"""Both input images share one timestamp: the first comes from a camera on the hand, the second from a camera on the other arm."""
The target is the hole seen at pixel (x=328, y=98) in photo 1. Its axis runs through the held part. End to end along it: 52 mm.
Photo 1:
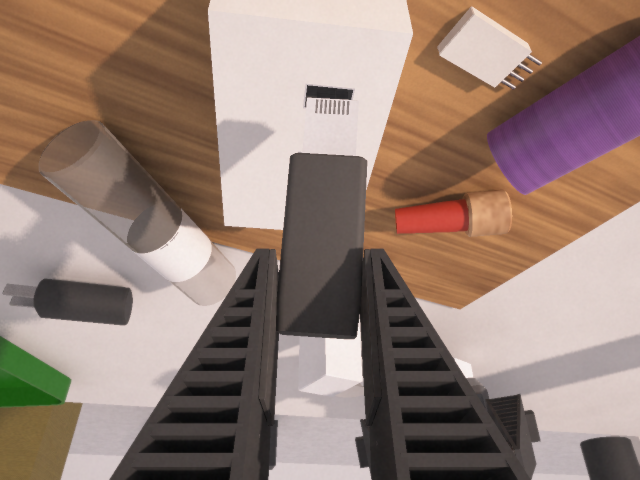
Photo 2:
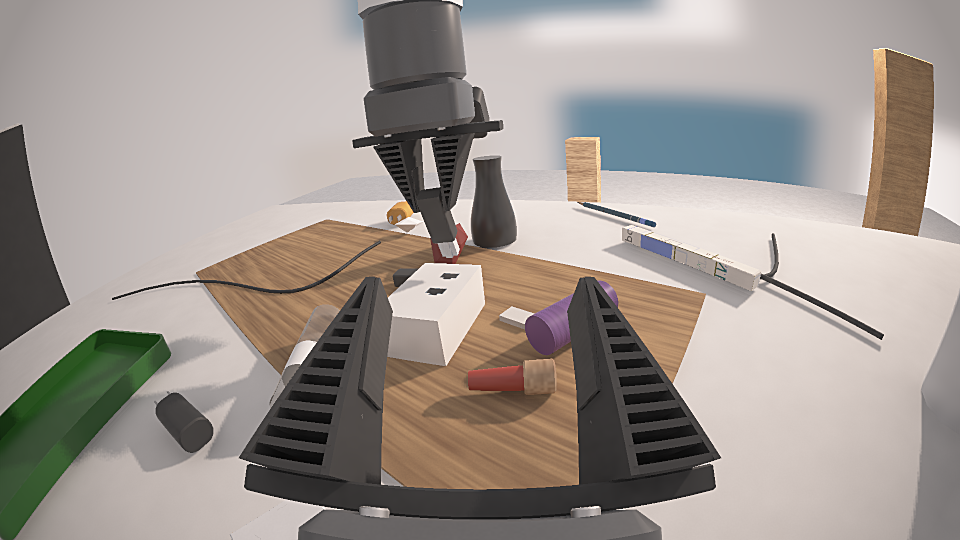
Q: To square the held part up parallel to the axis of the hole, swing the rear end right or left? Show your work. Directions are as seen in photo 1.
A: Tip at (332, 106)
50 mm back along its center line: (317, 325)
If it were straight, that would be at (337, 298)
The difference has a component of 21.8 px left
At about 5.39 px/mm, that's 21.8 / 5.39 = 4.0 mm
Its rear end leans asin(4.0 / 50) = 5° that way, so its tip points right
Final answer: Right

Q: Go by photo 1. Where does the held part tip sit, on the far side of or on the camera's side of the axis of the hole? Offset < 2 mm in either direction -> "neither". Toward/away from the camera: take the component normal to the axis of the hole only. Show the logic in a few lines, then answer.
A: Photo 1: tip at (332, 106), hole at (328, 98)
Photo 2: tip at (451, 252), hole at (449, 275)
Let g be the gap along the axis, d the offset away from photo 1's camera, and s the offset to the right in photo 1
s ≈ 1.0 mm
In photo 1 it looks 1.7 mm out along the axis: 0.61 g + 0.79 d - 0.01 s = 1.7
In photo 2 it looks 16.1 mm out along the axis: 0.91 g - 0.39 d - 0.12 s = 16.1
Solving: g = 14.1 mm, d = -8.7 mm
Final answer: Camera's side

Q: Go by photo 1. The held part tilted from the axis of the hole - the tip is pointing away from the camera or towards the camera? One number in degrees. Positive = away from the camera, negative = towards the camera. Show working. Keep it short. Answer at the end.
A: If it were straight, the held part would be seen about 39° from end-on
It's seen about 59° from end-on
Its rear end leans 59 - 39 = 20° away from the camera, so its tip points towards the camera
Final answer: -20

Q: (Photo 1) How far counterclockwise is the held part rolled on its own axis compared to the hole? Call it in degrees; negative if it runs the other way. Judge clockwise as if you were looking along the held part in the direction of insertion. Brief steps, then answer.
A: Across its tip, its midline runs from (307, 104) to (357, 107)
Matched to the hole, that would run from (307, 103) to (357, 109)
So it's rolled about 7° counterclockwise
Final answer: +7

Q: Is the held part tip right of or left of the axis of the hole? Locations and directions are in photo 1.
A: Right

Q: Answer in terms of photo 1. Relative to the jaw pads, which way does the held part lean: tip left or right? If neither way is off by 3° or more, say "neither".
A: Right
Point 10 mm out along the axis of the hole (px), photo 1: (328, 124)
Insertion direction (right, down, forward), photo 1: [0.00, -0.81, 0.58]
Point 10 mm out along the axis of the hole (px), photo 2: (447, 262)
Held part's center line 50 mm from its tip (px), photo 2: (430, 196)
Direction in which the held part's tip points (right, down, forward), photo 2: [0.23, 0.71, 0.67]
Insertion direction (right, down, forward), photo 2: [0.10, 0.91, 0.40]
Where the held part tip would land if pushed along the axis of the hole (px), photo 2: (453, 270)
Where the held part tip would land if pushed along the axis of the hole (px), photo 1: (331, 69)

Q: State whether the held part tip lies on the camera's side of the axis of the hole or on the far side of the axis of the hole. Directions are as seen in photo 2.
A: Far side

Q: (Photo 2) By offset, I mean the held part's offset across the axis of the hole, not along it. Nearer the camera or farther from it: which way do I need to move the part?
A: Nearer the camera.
